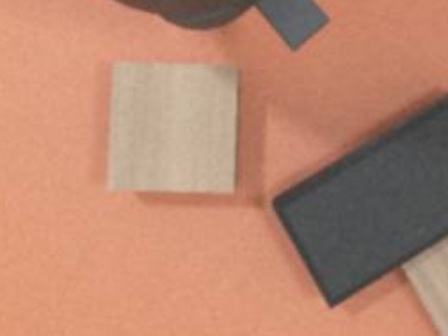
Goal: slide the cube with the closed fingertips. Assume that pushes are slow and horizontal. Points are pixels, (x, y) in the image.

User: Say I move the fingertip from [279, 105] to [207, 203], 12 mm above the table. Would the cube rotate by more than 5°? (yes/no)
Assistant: yes
